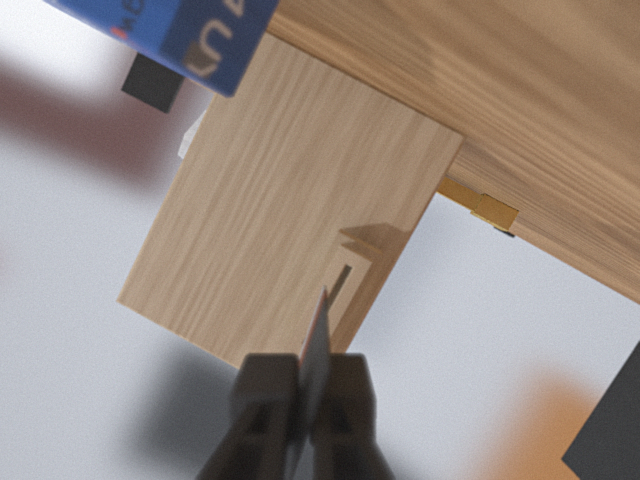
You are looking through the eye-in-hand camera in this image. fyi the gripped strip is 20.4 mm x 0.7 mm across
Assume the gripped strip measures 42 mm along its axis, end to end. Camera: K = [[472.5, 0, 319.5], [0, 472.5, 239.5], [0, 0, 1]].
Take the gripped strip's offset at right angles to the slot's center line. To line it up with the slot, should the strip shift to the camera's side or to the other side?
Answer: the camera's side
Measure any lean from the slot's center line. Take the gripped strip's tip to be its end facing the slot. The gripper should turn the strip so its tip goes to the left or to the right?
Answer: So the tip goes to the right.
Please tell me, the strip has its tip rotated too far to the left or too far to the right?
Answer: Too far to the left.
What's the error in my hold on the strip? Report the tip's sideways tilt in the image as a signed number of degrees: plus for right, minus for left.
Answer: -5°
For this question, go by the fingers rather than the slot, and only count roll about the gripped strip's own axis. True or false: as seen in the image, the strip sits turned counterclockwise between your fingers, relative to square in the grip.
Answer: False
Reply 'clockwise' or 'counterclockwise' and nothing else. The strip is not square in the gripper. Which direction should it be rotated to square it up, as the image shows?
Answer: counterclockwise
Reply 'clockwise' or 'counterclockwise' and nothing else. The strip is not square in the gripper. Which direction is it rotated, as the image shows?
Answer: clockwise
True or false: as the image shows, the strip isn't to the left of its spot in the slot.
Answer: False
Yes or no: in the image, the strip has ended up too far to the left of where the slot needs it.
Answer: Yes
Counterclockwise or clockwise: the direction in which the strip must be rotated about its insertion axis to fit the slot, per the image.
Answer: clockwise
